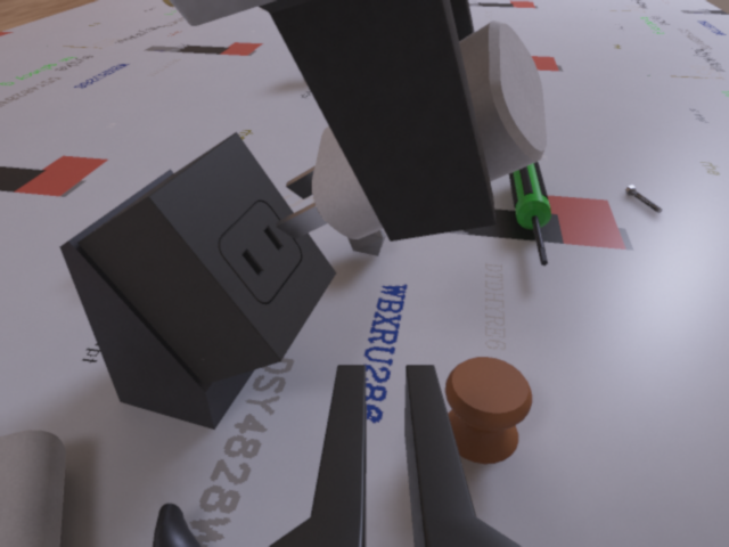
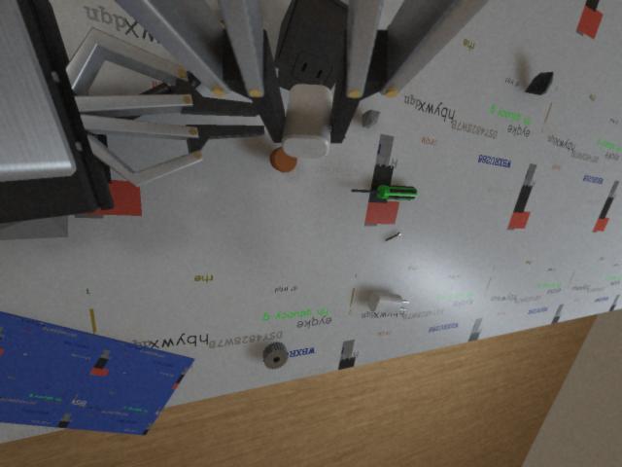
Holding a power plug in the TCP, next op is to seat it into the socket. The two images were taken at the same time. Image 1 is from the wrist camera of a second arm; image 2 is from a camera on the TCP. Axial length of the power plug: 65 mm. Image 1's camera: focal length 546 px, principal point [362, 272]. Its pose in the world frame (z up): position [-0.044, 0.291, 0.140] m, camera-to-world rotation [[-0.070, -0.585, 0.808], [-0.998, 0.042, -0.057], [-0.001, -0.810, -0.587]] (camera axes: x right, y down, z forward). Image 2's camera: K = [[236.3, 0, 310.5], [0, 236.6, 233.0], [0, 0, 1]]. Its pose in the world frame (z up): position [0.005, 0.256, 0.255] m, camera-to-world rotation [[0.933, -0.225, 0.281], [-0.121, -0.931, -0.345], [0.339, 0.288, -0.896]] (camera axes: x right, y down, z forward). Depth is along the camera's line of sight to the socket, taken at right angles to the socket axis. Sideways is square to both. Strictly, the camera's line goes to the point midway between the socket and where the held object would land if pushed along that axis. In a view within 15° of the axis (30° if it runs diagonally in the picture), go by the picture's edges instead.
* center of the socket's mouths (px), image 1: [263, 250]
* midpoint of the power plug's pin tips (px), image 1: [289, 211]
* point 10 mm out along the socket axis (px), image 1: [289, 238]
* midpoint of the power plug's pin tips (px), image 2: [312, 78]
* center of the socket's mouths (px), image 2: [311, 71]
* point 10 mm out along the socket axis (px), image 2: [311, 80]
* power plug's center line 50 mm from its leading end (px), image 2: [307, 130]
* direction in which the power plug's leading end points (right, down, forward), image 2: [0.08, -0.92, 0.39]
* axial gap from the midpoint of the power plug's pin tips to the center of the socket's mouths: 17.1 mm
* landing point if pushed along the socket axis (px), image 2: [313, 61]
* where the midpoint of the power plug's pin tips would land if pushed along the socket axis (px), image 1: [244, 233]

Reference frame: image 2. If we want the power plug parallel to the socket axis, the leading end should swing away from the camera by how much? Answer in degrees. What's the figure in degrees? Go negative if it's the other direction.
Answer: -4

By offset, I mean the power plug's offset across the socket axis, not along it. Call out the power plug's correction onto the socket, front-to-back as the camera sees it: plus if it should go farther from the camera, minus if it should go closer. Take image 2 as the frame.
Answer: +7.3 mm

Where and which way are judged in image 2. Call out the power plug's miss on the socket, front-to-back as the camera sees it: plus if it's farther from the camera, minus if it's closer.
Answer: -7.3 mm

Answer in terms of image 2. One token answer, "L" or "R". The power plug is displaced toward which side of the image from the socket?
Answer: R

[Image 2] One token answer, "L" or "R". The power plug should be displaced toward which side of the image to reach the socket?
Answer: L

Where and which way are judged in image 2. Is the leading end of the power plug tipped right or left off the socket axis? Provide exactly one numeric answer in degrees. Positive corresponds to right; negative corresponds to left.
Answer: 4

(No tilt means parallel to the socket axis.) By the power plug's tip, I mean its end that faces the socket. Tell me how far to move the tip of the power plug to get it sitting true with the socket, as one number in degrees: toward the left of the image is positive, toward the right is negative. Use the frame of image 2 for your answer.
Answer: 4°

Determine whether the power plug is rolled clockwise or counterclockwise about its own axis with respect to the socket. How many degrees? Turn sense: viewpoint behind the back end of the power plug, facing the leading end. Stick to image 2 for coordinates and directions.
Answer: counterclockwise, 25°

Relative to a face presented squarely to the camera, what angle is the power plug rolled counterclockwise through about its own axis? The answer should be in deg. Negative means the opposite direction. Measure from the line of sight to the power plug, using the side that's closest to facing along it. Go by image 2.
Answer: 6
